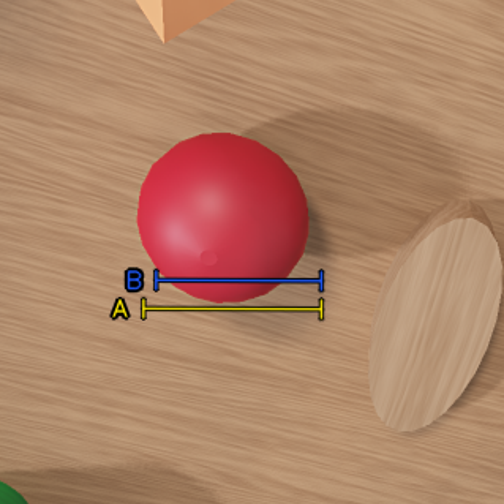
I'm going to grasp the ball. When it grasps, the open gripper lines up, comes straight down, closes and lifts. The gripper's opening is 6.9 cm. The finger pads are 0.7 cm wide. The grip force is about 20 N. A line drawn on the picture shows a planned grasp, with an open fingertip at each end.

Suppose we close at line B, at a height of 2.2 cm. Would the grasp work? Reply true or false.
false
